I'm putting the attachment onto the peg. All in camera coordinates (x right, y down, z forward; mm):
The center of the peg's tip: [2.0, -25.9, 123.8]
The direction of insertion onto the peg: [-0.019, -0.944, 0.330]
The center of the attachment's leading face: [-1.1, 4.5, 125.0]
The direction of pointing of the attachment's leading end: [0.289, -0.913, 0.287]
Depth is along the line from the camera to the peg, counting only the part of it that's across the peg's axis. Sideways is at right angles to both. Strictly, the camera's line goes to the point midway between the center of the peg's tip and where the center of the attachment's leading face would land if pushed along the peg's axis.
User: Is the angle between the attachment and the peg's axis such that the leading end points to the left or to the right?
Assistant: right
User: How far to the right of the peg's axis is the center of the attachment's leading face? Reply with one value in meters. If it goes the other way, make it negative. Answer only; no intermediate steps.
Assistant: -0.0038
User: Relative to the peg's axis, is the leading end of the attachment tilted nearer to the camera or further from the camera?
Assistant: nearer
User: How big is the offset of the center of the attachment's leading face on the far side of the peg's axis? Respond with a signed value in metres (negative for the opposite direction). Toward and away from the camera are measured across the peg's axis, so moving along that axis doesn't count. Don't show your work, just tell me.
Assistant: +0.0112
